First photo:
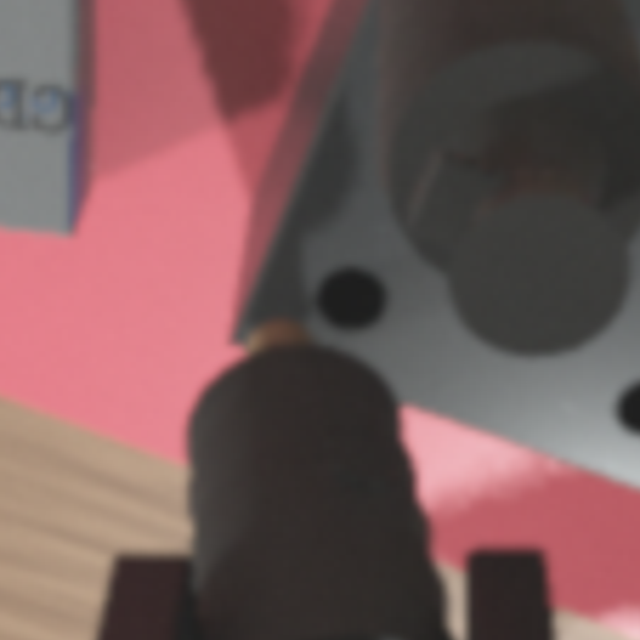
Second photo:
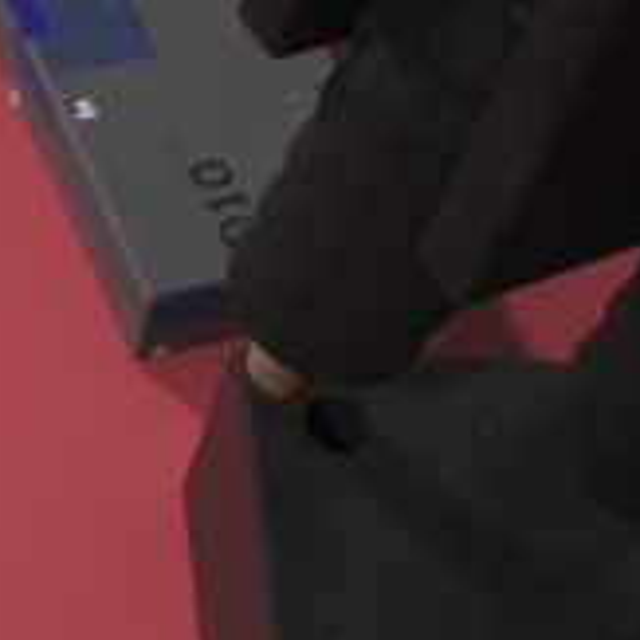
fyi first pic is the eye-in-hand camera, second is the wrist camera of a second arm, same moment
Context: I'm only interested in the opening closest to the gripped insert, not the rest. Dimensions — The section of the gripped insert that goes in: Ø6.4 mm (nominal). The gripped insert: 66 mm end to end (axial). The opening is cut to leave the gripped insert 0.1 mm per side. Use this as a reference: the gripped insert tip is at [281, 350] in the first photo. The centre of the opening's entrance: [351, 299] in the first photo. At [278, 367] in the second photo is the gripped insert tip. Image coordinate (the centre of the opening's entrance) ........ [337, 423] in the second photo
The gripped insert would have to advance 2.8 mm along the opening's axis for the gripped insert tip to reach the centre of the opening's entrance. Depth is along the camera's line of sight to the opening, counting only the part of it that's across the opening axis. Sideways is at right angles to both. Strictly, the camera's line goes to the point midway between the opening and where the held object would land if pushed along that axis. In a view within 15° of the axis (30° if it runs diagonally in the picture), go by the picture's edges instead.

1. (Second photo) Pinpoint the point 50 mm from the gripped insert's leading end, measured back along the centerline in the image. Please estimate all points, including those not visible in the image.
[488, 67]
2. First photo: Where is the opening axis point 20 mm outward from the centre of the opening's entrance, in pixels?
[346, 418]
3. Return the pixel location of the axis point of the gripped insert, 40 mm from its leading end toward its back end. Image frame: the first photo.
[322, 623]
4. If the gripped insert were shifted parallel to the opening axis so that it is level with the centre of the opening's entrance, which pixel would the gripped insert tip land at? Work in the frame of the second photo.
[272, 382]
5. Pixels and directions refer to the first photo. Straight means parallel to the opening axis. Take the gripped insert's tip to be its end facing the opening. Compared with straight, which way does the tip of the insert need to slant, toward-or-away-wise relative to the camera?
Toward the camera
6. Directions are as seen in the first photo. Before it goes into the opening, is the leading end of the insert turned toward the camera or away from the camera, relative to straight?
away
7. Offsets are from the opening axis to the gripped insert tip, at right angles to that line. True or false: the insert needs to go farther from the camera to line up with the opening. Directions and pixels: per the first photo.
False
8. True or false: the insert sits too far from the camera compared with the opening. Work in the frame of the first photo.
True
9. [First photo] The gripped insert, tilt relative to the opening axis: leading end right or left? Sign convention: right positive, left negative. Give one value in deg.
-7
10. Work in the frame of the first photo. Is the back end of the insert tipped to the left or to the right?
right
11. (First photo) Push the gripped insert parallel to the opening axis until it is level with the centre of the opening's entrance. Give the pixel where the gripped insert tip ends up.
[283, 335]
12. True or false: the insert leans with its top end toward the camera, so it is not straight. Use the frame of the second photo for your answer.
True
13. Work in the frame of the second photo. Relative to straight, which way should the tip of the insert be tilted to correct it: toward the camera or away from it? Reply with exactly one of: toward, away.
toward
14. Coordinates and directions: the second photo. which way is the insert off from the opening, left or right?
left
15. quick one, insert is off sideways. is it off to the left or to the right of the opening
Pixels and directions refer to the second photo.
to the left
